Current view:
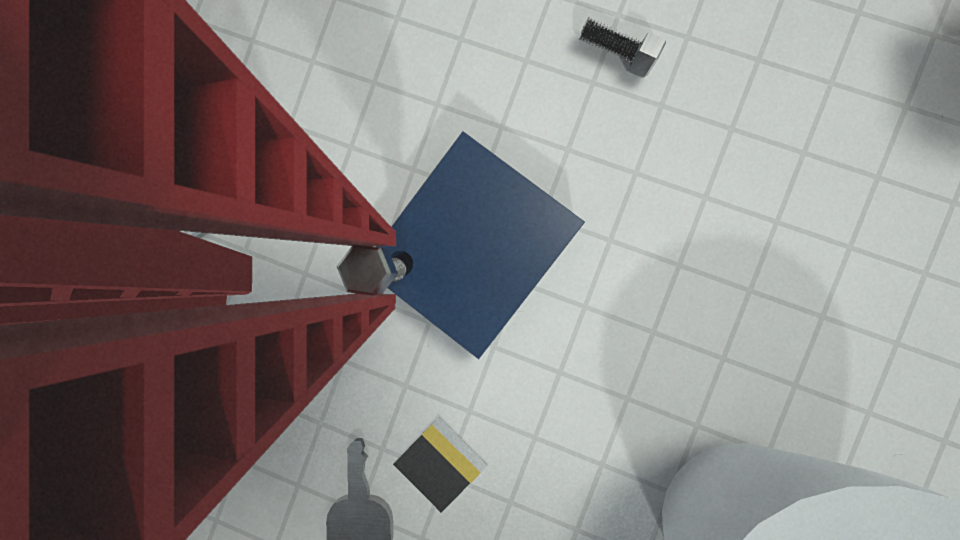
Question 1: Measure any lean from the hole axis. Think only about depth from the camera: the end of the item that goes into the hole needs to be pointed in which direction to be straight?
Toward the camera
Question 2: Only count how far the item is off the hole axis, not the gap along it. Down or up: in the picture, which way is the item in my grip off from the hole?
down
